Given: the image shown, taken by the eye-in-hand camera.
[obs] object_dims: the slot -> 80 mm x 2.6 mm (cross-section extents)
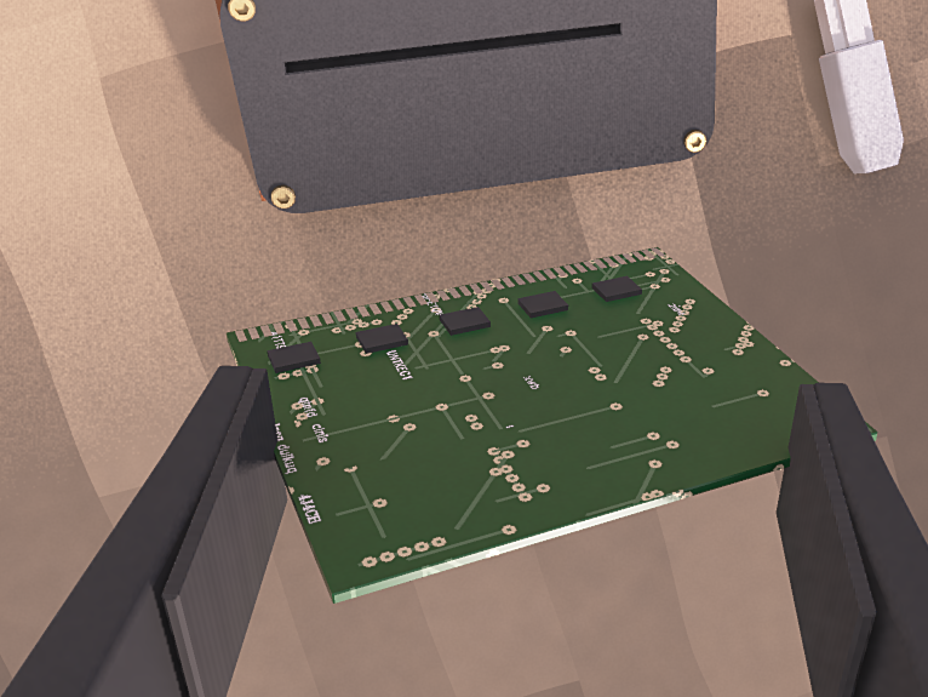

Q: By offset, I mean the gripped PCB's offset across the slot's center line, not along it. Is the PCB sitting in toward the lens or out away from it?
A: out

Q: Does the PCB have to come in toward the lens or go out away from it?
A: in

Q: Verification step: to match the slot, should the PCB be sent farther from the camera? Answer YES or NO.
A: NO

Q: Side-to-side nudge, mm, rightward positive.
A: 14.6 mm

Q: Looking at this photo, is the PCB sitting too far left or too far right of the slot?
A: It's sitting too far left.

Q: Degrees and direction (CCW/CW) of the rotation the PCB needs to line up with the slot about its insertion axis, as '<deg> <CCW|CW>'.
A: 5 CCW

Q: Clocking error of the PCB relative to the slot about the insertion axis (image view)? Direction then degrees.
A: CW 5 deg

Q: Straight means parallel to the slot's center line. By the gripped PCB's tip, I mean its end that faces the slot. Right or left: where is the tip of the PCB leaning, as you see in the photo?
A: left

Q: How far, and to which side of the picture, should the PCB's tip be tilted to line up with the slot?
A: 13° to the right
